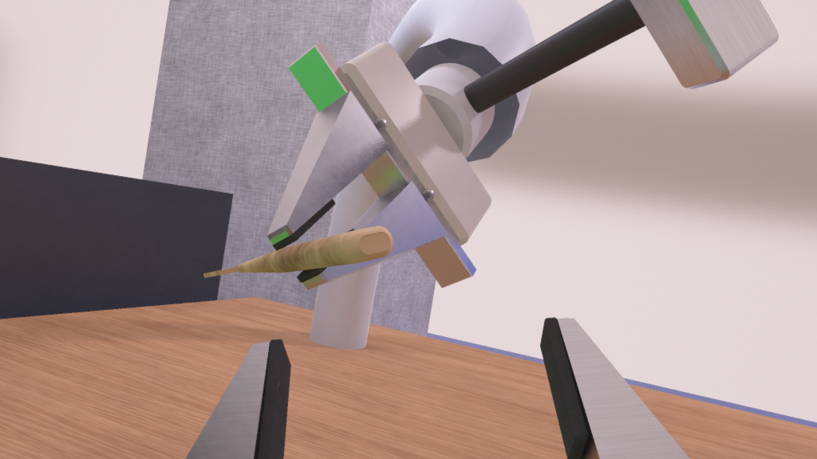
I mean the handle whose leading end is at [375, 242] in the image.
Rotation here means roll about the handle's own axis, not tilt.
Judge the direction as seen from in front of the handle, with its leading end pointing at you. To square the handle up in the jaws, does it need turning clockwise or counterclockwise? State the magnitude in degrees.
26 degrees counterclockwise
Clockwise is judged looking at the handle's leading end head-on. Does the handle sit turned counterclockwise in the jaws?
No
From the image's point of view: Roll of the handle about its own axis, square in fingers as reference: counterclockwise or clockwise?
Clockwise
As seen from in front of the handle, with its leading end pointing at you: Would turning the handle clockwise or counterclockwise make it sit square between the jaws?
Counterclockwise
